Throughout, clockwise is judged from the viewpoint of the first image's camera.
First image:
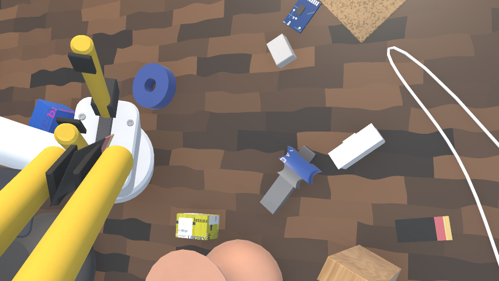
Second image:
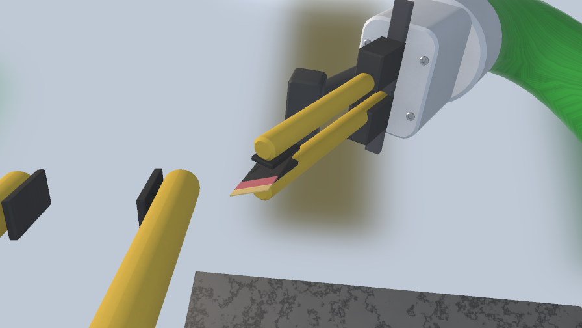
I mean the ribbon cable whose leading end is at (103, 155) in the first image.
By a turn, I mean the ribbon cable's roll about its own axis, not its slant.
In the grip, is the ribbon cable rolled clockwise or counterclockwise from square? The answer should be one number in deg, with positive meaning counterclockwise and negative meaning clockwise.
-27
